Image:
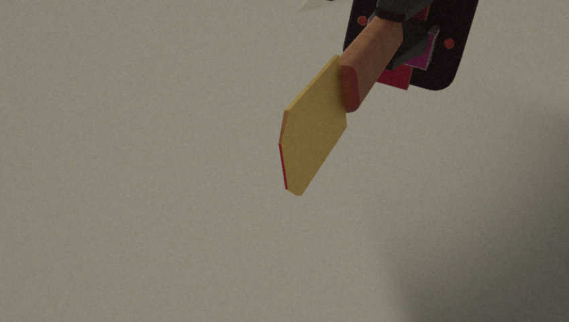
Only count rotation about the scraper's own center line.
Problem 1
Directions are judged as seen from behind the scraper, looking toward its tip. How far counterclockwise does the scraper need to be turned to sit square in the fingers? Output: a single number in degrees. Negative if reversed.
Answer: 19
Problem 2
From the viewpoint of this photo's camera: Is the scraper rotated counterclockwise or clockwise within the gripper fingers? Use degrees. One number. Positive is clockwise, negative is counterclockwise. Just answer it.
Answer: -19
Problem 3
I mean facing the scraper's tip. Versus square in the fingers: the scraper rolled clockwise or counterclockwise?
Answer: counterclockwise
